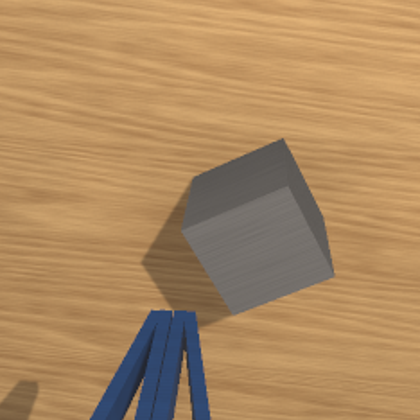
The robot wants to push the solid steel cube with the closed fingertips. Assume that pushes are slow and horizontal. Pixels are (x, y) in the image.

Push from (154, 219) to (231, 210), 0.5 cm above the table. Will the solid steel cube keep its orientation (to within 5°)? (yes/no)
yes
